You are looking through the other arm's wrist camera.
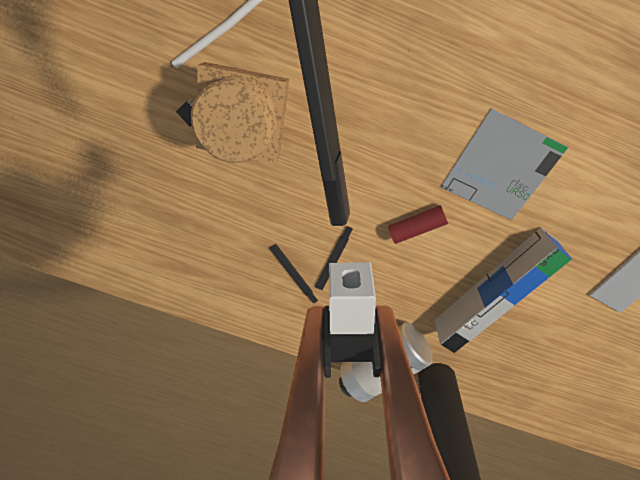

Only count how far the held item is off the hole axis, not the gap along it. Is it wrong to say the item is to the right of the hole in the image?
Yes
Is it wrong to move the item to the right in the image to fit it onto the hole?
No
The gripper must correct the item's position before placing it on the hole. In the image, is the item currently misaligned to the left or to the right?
To the left
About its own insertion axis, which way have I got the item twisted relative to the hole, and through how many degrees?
Clockwise, through 12.7 degrees.
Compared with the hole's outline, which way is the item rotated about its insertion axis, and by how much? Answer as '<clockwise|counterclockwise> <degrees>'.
clockwise 12.7
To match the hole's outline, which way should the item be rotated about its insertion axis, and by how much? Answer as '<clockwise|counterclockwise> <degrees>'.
counterclockwise 12.7
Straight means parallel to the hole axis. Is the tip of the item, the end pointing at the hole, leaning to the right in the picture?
Yes
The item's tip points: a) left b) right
b
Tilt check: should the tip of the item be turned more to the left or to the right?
left
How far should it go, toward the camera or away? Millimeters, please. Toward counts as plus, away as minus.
-1.4 mm
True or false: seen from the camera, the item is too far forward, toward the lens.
True
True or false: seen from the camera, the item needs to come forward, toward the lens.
False
